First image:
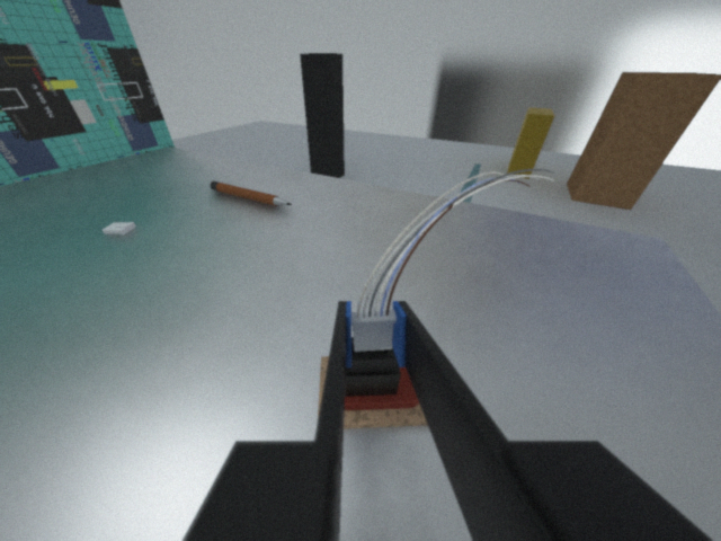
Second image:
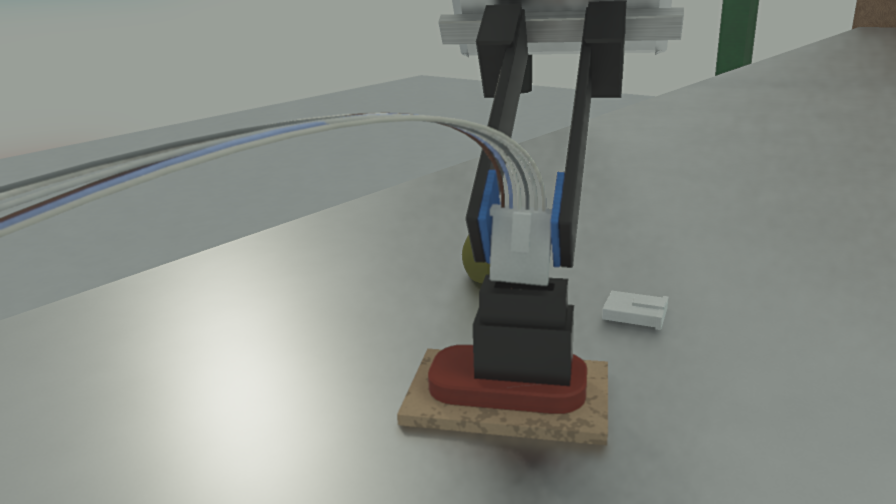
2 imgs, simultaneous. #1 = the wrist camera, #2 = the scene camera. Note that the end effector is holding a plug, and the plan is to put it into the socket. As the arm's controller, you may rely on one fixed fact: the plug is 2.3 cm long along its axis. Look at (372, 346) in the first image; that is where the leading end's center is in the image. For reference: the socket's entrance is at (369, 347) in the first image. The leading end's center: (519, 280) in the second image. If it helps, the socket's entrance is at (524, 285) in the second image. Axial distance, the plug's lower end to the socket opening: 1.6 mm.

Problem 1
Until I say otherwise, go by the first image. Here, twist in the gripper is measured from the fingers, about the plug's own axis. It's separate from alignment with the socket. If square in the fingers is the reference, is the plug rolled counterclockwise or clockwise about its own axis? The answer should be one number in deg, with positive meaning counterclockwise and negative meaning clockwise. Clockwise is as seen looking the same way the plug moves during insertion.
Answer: 2
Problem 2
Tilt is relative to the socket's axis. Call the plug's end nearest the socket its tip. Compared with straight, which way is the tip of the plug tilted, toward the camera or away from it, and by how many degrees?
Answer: Away from the camera, 4°
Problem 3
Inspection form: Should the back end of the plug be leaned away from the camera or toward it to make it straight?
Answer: The back end should be leaned 4° away from the camera.
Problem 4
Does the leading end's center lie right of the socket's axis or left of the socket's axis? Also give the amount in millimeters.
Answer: right, 2 mm
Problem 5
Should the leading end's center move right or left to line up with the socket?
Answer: left
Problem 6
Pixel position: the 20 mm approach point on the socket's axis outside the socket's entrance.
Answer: (370, 320)
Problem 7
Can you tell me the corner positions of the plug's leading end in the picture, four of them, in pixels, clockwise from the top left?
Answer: (354, 342), (390, 340), (391, 349), (354, 351)
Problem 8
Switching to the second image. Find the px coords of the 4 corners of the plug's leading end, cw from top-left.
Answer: (491, 274), (548, 280), (547, 286), (489, 280)
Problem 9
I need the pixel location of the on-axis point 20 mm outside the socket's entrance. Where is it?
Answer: (524, 225)
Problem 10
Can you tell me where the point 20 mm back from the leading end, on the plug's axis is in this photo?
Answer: (522, 219)
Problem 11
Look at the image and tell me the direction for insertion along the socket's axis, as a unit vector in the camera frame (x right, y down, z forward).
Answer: [0.04, 0.92, 0.38]
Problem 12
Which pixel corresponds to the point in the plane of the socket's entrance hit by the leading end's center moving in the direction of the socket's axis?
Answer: (519, 284)
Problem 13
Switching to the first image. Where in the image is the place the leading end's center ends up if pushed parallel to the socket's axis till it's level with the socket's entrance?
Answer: (372, 348)
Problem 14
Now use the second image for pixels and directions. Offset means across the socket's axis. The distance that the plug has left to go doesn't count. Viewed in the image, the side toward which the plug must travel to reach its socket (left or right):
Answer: Right
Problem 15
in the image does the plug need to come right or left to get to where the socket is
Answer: right
